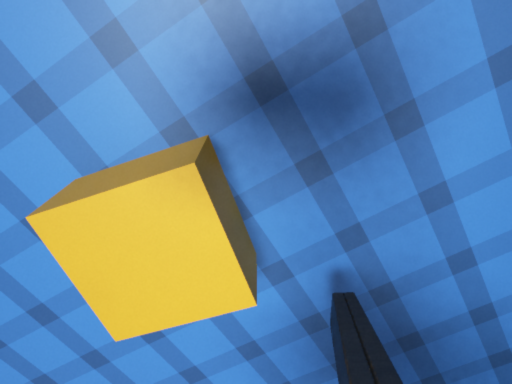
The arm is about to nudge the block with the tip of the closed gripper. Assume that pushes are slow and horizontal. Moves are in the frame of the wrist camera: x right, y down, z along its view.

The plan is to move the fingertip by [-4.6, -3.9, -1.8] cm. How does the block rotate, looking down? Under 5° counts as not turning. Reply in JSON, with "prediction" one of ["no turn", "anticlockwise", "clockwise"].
{"prediction": "anticlockwise"}

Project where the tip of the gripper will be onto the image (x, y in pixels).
[212, 203]

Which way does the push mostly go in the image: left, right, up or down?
left
